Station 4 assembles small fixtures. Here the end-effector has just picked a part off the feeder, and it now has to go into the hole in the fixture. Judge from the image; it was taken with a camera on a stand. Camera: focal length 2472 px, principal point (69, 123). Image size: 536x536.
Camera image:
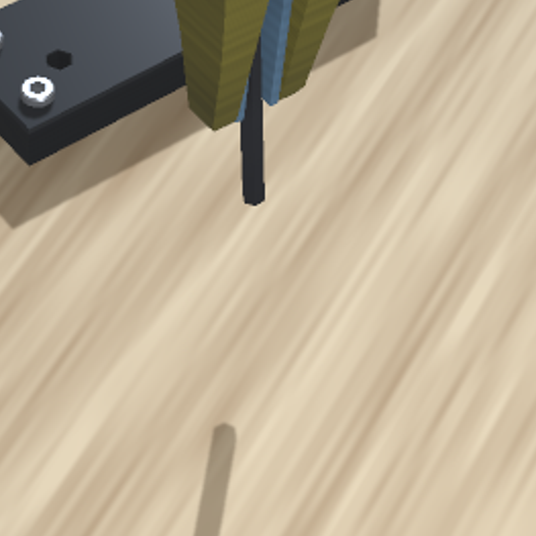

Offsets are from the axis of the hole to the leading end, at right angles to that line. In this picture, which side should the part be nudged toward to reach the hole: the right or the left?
It should be nudged toward the left.
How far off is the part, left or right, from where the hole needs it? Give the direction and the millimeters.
28 mm right
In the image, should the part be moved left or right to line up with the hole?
Left
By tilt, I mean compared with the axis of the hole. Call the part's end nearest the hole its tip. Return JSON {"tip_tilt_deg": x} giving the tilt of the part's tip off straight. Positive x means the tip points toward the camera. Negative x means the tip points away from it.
{"tip_tilt_deg": -3.2}
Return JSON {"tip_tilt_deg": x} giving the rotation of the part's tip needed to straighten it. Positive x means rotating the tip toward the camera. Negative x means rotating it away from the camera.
{"tip_tilt_deg": 3.2}
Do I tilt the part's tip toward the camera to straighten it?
Yes.
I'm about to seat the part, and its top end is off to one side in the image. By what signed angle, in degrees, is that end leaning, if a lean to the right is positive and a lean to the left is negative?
-3.7°
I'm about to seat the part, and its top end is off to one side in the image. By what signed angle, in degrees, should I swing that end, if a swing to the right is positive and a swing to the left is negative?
3.7°
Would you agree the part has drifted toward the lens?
Yes
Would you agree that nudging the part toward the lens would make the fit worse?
Yes
